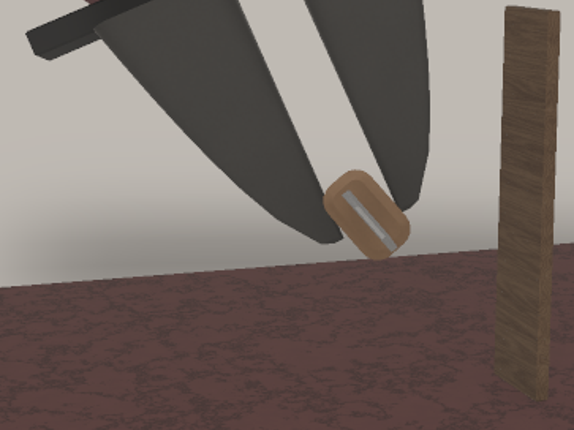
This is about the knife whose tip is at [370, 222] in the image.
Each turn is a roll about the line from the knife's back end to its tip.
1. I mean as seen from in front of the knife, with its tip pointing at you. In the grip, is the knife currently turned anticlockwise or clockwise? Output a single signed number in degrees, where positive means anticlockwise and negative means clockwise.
+17
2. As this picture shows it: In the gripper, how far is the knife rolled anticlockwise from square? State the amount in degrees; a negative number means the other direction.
+17
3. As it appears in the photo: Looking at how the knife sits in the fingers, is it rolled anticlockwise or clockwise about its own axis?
Anticlockwise
